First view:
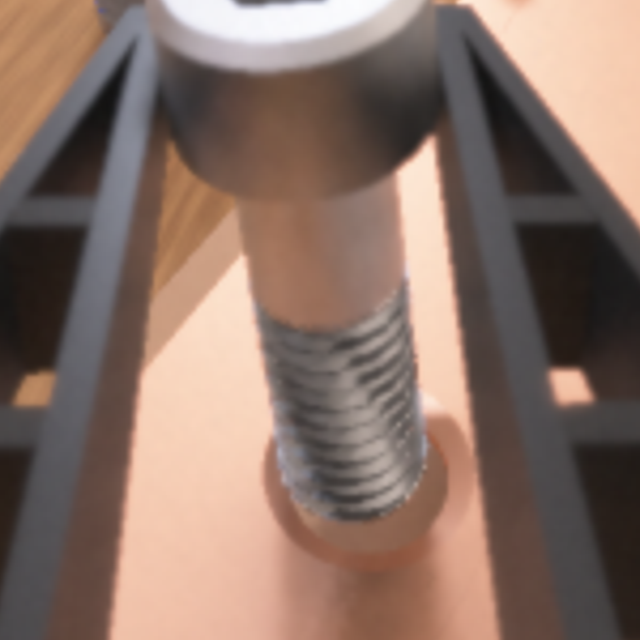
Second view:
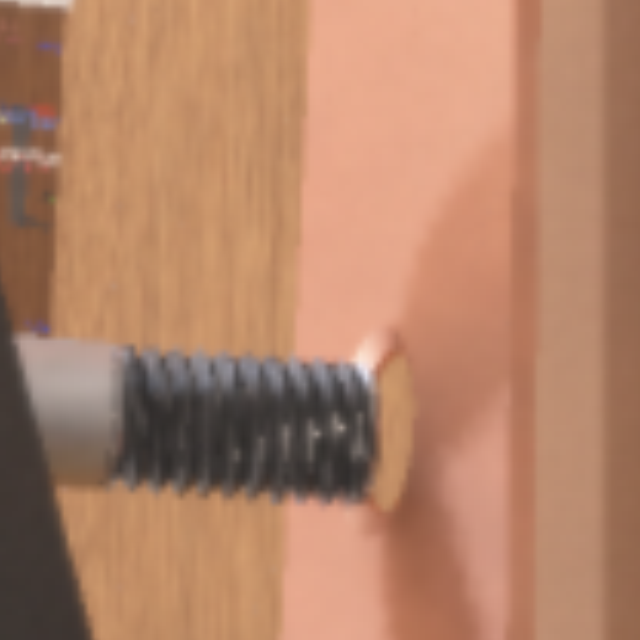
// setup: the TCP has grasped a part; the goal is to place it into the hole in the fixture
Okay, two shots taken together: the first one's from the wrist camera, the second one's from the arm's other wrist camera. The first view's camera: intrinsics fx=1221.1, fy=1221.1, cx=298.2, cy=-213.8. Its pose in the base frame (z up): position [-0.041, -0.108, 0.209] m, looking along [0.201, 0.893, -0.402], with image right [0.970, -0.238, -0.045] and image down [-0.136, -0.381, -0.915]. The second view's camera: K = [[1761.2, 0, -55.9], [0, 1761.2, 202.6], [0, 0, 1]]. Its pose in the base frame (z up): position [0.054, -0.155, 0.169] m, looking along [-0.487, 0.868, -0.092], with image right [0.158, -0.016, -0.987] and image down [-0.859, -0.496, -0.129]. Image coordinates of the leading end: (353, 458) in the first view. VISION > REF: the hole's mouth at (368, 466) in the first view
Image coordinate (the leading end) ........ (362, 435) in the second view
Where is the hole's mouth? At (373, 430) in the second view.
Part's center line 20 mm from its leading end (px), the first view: (327, 270)
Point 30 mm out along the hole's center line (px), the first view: (358, 169)
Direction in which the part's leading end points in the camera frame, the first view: [0.11, 0.91, 0.40]
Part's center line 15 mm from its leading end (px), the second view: (175, 421)
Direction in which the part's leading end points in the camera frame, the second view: [1.00, 0.08, 0.05]
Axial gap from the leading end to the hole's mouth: 0.5 mm
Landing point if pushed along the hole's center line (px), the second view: (368, 435)
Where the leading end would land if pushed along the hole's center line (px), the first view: (354, 463)
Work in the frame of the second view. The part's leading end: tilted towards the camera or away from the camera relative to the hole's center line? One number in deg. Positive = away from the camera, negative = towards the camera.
-3
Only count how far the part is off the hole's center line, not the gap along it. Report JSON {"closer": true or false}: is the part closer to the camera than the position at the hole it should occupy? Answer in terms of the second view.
{"closer": false}
